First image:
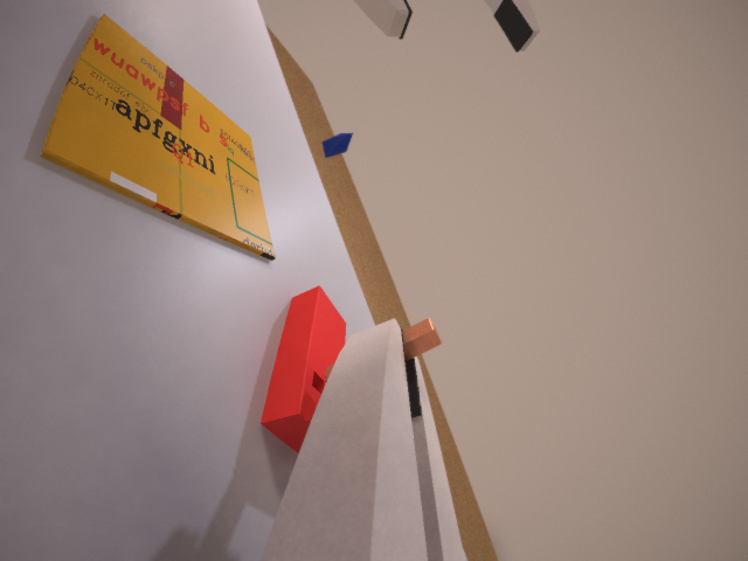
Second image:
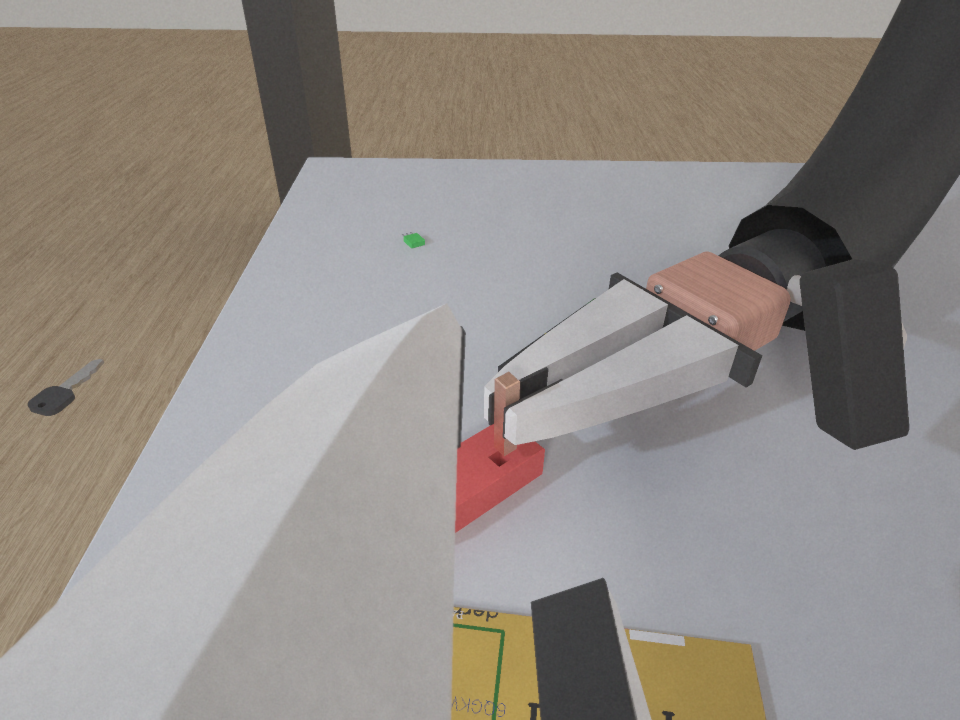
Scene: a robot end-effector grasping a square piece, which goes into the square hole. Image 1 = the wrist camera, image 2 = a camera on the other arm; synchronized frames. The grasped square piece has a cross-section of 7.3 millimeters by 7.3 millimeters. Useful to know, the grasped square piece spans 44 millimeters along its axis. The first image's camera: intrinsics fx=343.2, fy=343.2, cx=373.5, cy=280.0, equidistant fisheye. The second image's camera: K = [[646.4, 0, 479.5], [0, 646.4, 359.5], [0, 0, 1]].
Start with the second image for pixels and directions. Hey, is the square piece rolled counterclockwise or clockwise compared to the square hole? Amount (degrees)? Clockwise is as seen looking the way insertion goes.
3.9° clockwise
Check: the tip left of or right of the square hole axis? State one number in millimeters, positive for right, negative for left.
2.2
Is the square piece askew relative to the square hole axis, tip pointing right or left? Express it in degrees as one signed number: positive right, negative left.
0.7
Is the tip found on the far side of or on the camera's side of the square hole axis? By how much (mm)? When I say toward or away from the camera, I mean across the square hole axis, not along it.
0.3 mm to the far side
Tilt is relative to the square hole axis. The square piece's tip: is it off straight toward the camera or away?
Away, by 5.3°.
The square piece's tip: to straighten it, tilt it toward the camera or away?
Toward, by 5.3°.
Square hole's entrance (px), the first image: [318, 383]
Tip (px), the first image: [330, 380]
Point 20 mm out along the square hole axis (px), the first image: [364, 368]
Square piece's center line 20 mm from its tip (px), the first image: [376, 359]
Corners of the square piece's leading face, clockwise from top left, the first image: [325, 369], [334, 379], [334, 391], [324, 381]
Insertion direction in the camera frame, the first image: [-0.90, 0.38, 0.22]
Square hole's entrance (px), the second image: [499, 458]
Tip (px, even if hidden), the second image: [505, 448]
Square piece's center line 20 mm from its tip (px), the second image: [506, 418]
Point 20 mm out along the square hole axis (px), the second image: [501, 426]
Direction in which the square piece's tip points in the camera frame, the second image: [0.01, 0.73, 0.69]
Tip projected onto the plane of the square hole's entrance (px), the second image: [504, 457]
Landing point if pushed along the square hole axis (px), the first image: [316, 385]
